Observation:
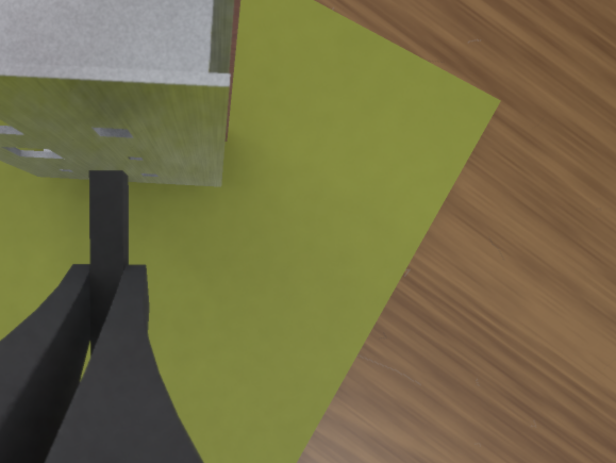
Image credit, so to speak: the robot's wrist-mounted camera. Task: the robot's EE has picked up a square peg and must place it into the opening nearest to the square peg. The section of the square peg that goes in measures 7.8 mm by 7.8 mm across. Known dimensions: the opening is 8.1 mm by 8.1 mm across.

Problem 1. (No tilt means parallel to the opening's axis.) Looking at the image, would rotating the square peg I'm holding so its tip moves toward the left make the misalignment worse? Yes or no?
Yes
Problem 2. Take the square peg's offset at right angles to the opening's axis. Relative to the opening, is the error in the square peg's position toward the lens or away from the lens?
Away from the lens
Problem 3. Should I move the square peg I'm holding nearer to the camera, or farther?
I should move it nearer.
